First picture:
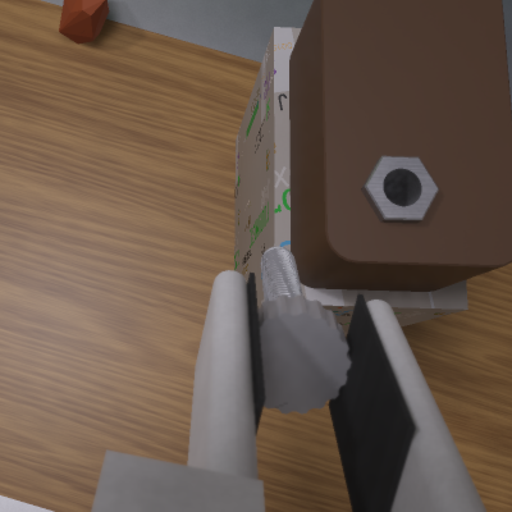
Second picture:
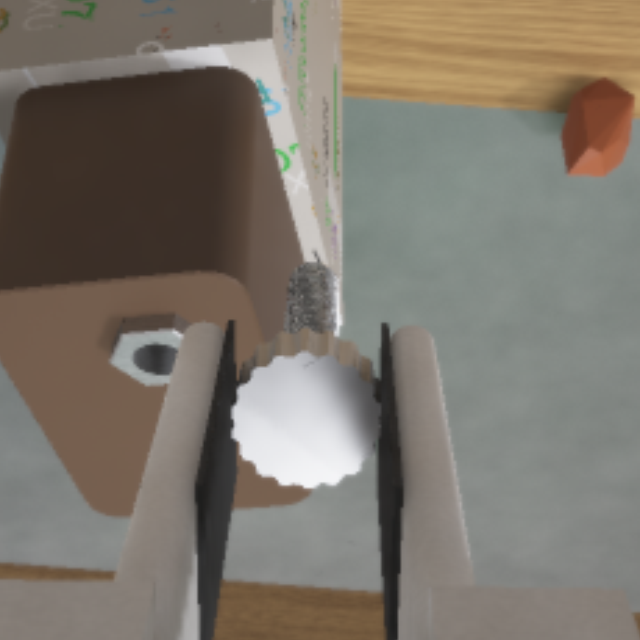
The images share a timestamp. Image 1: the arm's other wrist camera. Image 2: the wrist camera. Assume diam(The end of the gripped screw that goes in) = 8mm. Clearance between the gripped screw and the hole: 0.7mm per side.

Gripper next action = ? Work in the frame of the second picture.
Swing the gripped screw's tail end 3 degrees right and 30 degrees away from the camera, pivoting on its tip. Move the gripped screw 24.7 mm left and 25.9 mm away from the camera. Then guide it straight in.

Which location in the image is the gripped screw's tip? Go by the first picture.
[277, 261]

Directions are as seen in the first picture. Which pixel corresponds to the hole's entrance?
[402, 187]

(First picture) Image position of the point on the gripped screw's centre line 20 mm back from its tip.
[283, 297]

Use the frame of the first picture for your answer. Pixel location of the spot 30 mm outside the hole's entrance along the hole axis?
[446, 151]

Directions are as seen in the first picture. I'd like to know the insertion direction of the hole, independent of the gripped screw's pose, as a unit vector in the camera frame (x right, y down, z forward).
[-0.05, 0.27, 0.96]

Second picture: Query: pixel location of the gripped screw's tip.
[313, 283]

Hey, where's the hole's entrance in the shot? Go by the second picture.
[159, 359]

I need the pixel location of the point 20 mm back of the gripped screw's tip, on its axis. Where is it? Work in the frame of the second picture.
[311, 332]

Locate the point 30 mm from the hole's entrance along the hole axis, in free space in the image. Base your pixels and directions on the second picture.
[144, 511]

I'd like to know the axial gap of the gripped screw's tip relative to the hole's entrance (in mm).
2.0

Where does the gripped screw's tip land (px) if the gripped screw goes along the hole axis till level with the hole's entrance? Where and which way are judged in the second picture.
[313, 274]

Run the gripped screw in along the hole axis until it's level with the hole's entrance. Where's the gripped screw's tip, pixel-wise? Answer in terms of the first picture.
[276, 263]

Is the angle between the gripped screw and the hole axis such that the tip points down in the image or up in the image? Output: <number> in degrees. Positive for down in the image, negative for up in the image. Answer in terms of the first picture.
-30

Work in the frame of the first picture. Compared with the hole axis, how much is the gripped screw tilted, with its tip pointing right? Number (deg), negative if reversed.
5

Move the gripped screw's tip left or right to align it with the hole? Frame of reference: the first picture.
right

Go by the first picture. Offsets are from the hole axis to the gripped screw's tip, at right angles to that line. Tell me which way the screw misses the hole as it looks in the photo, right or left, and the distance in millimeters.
Left, 30.7 millimeters
